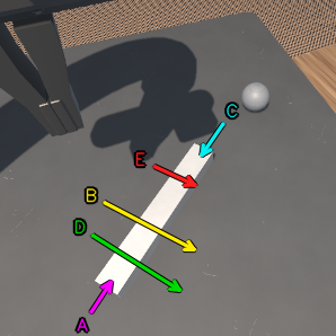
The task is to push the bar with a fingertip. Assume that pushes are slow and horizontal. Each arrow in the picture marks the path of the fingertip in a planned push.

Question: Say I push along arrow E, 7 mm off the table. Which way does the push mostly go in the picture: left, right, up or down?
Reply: right

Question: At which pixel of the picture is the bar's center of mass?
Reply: (162, 211)

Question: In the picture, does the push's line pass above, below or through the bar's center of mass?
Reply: Above it

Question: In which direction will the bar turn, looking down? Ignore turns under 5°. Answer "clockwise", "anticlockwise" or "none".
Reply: clockwise
